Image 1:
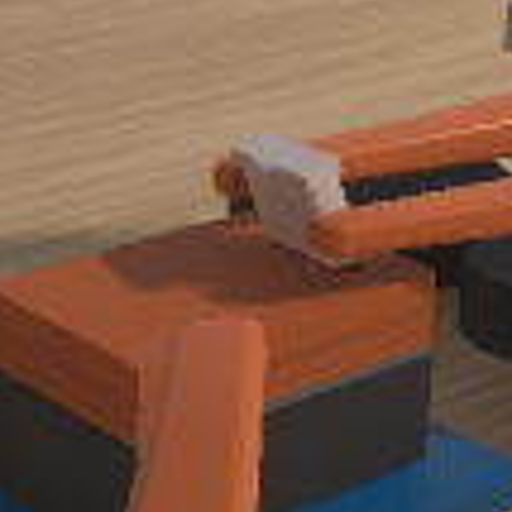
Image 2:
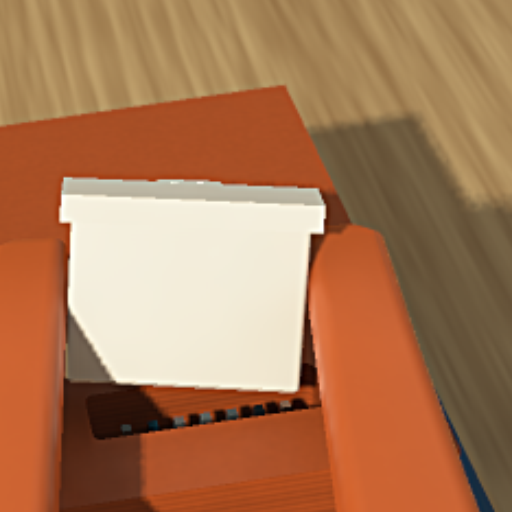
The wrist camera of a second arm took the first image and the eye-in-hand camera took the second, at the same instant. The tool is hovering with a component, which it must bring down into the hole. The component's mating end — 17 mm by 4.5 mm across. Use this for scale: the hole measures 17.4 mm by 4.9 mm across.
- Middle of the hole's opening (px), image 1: [311, 251]
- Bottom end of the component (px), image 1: [314, 245]
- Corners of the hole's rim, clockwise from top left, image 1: [253, 236], [279, 228], [371, 268], [344, 276]
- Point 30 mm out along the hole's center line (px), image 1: [325, 32]
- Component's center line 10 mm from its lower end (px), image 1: [291, 180]
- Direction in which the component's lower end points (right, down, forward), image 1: [0.32, 0.83, 0.45]
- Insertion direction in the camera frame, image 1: [-0.04, 0.92, 0.38]
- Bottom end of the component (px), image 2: [180, 377]
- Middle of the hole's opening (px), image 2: [205, 400]
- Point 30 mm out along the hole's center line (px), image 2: [190, 51]
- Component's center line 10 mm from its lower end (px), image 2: [188, 247]
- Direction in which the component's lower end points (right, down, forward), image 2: [-0.02, 0.97, 0.25]
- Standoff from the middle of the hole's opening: 1.7 mm
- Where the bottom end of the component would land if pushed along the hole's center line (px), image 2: [181, 394]
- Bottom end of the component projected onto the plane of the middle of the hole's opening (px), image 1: [313, 257]
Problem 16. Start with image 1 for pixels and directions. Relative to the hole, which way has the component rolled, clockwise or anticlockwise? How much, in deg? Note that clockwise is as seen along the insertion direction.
Clockwise, 10°
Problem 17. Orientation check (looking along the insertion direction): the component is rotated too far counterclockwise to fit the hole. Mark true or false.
False
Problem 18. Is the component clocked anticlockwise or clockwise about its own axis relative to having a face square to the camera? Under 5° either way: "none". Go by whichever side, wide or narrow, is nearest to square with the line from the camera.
Anticlockwise
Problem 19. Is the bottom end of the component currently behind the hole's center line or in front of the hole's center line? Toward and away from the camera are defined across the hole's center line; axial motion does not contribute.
In front
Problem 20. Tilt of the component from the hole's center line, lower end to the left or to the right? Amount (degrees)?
Right, 20°
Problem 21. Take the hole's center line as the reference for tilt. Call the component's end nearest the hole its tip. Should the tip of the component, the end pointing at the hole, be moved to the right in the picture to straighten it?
No
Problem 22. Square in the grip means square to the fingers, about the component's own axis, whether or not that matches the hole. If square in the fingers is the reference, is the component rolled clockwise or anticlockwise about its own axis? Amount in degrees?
Anticlockwise, 1°
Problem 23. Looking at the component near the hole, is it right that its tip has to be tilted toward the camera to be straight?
Yes
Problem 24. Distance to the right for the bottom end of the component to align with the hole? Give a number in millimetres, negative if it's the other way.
-0.3
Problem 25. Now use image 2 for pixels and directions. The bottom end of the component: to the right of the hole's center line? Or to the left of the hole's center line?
Left
